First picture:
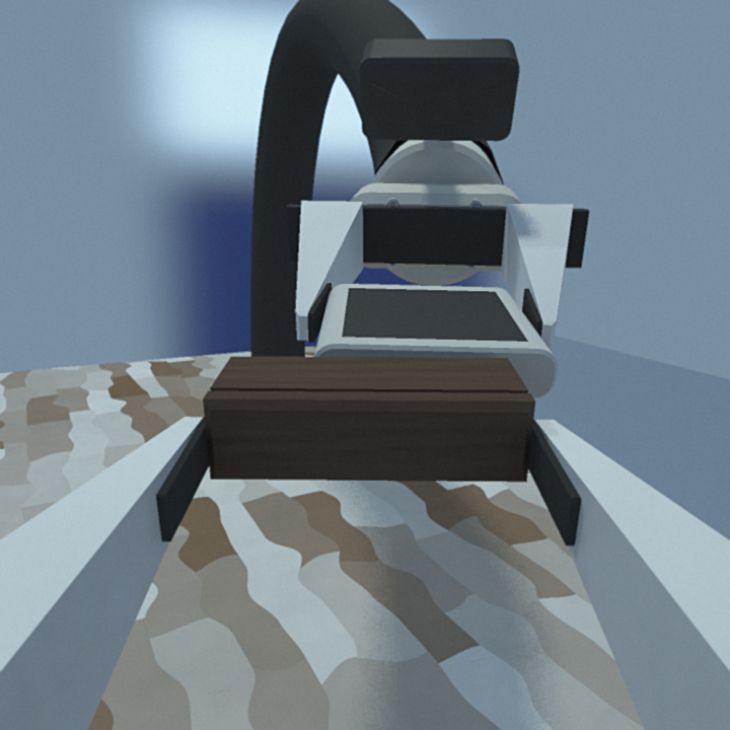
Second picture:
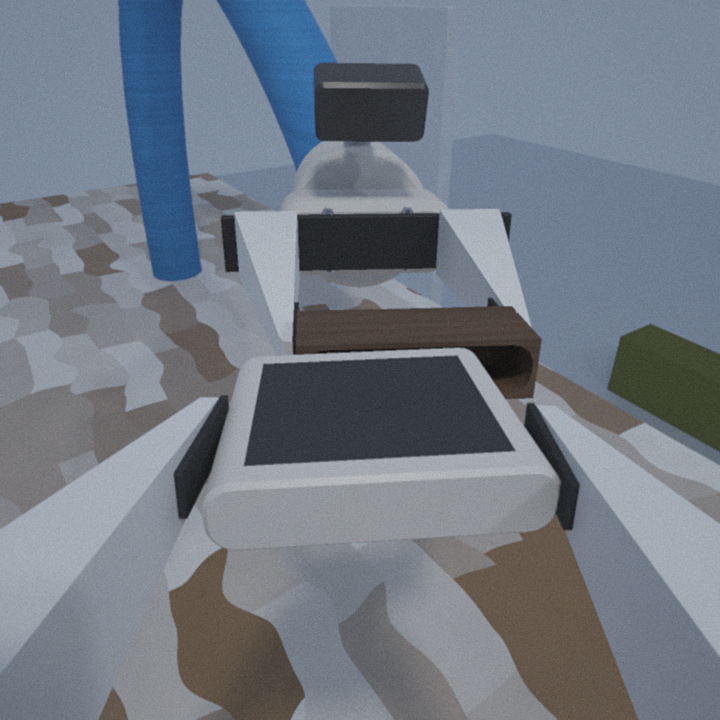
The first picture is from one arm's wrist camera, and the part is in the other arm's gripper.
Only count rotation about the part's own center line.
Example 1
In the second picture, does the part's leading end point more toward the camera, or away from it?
Away

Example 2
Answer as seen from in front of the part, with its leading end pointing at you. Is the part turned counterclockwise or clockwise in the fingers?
Clockwise
